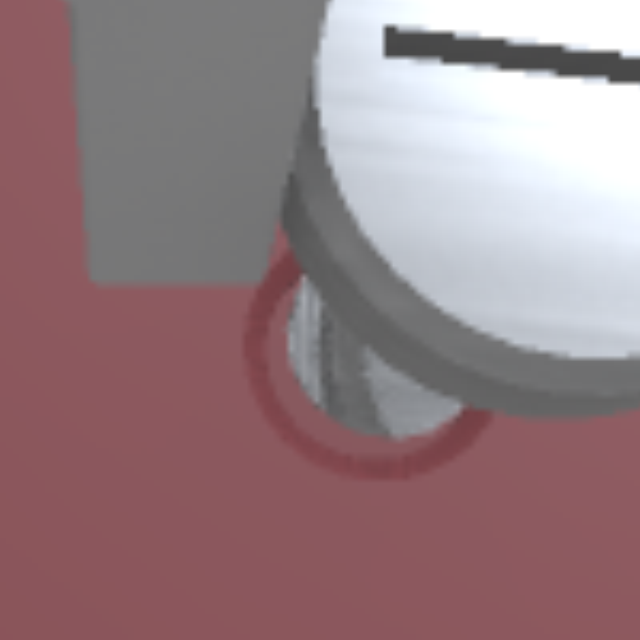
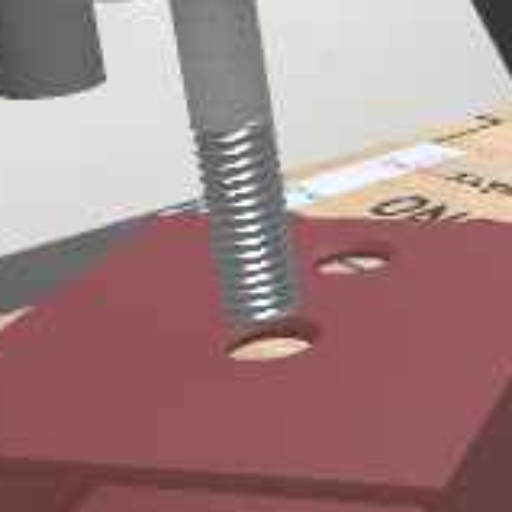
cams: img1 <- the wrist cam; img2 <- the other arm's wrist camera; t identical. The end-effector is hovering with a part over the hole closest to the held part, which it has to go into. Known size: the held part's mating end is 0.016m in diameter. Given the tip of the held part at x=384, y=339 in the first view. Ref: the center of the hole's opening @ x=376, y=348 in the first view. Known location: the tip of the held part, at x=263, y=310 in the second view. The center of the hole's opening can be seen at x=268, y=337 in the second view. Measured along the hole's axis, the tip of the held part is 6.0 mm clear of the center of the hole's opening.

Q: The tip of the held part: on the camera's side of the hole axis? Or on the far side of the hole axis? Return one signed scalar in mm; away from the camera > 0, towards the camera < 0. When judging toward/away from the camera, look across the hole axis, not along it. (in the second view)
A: -0.1

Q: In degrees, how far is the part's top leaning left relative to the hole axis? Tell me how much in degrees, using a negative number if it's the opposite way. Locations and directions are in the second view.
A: 1

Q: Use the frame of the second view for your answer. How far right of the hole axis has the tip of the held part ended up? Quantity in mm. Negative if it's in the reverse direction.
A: -0.3

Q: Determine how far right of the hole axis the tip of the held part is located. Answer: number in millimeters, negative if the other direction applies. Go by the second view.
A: -0.3
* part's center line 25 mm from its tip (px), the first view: x=433, y=280
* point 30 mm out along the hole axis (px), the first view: x=440, y=280
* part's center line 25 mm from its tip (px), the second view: x=243, y=190
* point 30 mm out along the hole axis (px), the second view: x=247, y=195
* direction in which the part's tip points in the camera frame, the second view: [0.08, 0.91, 0.41]
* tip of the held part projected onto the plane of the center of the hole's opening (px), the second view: x=267, y=338
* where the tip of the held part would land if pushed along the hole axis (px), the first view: x=373, y=351
